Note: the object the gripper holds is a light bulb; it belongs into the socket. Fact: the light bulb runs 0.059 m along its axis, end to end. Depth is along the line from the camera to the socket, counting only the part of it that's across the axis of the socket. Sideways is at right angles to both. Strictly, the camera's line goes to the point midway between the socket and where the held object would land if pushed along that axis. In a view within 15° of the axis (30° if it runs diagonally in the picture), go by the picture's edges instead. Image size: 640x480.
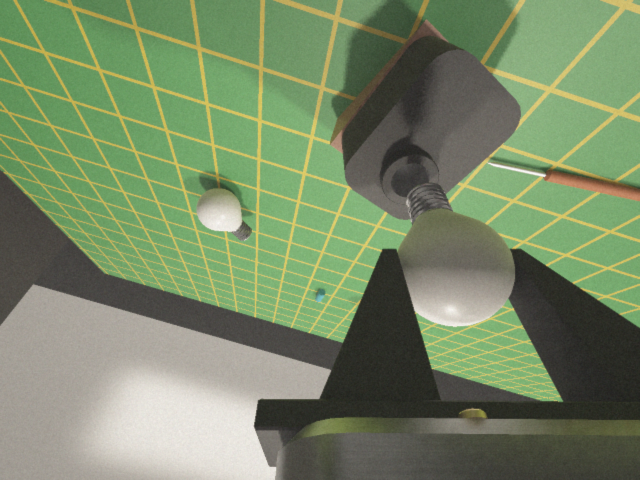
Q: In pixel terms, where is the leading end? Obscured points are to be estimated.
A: (424, 196)
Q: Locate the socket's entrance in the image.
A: (410, 181)
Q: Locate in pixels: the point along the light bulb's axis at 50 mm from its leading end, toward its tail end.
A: (459, 295)
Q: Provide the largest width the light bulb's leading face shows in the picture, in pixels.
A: 37 px
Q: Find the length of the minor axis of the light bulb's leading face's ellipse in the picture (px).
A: 25 px
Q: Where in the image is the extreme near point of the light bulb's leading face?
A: (419, 184)
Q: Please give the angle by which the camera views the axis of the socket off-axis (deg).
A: 32°
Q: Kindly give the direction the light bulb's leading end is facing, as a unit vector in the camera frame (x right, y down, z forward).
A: [-0.01, -0.75, 0.67]
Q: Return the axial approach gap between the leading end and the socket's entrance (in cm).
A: 1.14 cm
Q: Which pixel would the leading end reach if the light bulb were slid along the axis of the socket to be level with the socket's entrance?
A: (418, 183)
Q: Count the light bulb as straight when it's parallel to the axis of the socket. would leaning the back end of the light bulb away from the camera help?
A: no
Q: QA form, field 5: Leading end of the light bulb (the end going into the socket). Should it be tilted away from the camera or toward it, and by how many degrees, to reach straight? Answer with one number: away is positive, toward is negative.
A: 8°
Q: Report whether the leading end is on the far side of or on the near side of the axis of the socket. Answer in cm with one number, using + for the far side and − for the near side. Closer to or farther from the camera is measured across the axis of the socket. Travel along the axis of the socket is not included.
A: 0.34
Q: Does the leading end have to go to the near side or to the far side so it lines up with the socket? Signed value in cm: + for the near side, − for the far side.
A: 0.34
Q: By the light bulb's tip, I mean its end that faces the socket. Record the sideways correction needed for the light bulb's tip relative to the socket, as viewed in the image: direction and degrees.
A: Left, 3°
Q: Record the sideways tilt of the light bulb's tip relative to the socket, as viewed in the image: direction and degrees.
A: Right, 3°
